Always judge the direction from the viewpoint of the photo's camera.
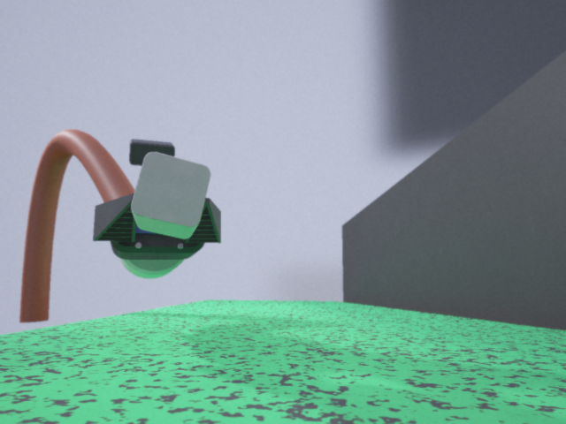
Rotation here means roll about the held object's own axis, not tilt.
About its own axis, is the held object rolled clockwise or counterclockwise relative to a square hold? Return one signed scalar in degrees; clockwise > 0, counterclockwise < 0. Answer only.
12
